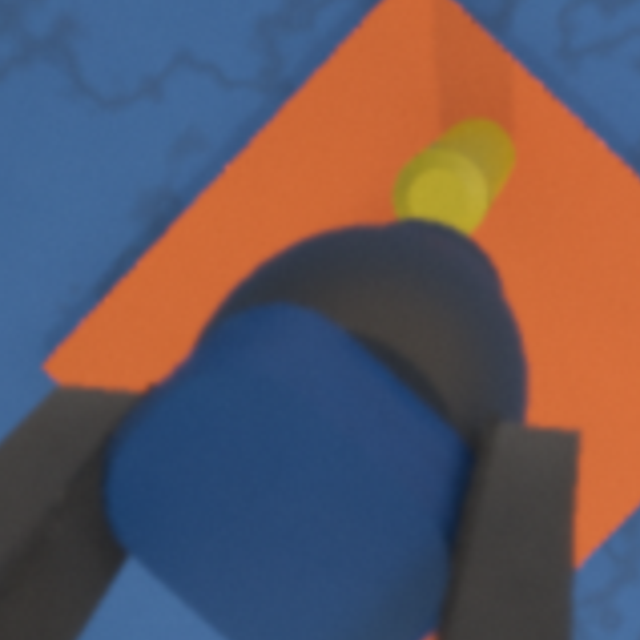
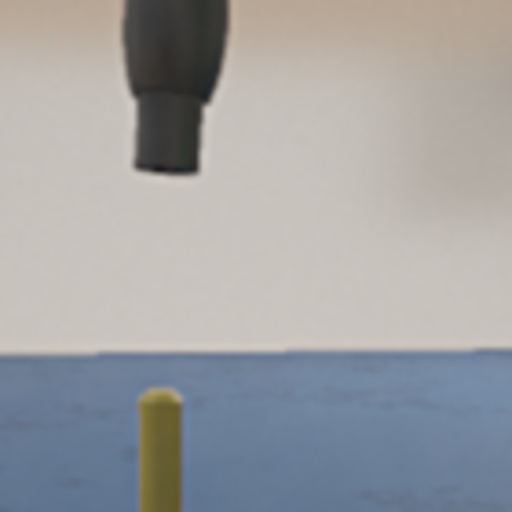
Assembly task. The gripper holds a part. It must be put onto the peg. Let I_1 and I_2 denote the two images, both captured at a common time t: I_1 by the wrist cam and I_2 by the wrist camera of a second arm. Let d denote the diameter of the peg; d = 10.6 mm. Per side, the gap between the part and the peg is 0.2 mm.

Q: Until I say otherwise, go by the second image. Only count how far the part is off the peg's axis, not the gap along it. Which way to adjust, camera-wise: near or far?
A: Near.
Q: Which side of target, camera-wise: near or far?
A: Far.
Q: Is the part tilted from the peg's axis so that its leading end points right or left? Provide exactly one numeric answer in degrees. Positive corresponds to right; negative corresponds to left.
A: -4
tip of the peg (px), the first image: [438, 198]
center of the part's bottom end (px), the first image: [417, 305]
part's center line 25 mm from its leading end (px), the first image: [374, 375]
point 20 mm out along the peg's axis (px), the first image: [421, 217]
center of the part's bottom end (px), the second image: [166, 172]
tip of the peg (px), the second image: [160, 391]
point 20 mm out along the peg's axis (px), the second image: [161, 303]
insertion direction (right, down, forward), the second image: [-0.01, 0.98, 0.20]
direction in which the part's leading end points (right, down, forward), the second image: [-0.08, 0.98, 0.17]
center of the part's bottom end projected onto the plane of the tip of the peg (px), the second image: [165, 388]
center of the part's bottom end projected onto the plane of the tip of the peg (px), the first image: [461, 239]
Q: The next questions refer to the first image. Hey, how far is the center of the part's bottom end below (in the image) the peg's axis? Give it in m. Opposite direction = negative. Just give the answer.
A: 0.005
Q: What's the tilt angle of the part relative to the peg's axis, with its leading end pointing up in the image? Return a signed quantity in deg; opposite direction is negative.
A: 4
